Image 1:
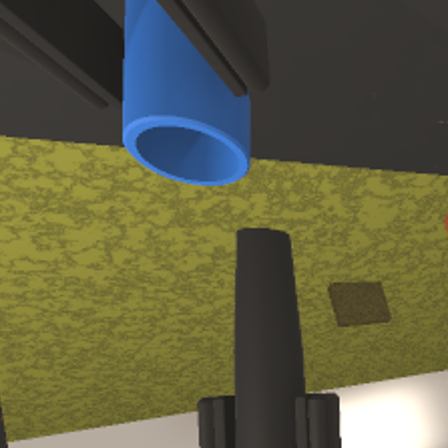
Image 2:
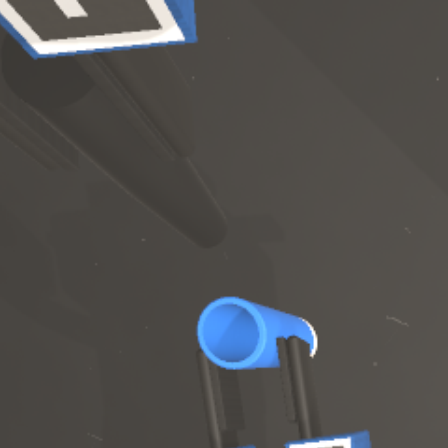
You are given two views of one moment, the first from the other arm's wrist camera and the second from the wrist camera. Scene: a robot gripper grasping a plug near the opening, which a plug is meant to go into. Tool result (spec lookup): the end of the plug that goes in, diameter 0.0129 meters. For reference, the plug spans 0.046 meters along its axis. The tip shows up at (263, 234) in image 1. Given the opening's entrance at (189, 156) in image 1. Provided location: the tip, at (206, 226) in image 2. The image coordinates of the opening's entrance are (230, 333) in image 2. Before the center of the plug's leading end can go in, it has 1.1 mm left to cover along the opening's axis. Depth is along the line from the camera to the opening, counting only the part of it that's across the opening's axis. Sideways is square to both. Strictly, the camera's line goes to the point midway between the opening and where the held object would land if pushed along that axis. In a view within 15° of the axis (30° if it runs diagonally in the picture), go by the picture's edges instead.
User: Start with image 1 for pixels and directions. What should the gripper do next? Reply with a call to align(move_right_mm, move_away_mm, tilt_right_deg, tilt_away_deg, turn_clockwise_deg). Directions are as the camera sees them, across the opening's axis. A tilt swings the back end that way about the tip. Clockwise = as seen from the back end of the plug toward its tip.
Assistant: align(-11.4, -20.9, -2, -11, 0)
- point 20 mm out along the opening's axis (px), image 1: (189, 282)
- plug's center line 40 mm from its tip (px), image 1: (273, 436)
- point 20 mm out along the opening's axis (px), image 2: (188, 327)
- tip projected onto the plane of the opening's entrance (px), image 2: (208, 228)
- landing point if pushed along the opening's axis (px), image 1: (263, 229)
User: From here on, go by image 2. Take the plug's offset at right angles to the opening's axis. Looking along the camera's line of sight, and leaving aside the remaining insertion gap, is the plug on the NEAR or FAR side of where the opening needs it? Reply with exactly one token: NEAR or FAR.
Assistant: FAR
